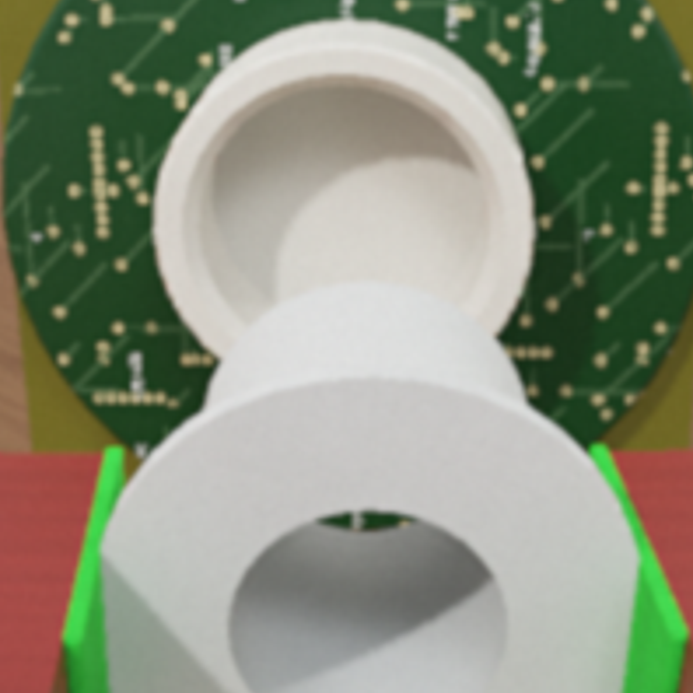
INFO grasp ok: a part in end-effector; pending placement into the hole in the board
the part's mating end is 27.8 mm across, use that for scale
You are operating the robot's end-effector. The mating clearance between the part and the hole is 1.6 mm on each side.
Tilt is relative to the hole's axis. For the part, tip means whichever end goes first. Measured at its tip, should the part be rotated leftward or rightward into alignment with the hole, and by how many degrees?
Rightward, 2°
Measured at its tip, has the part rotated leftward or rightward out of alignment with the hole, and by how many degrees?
Leftward, 2°
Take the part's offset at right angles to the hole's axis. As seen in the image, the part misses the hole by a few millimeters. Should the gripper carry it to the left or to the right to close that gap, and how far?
To the left, 4.4 mm
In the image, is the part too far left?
No
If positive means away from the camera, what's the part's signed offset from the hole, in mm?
+6.8 mm
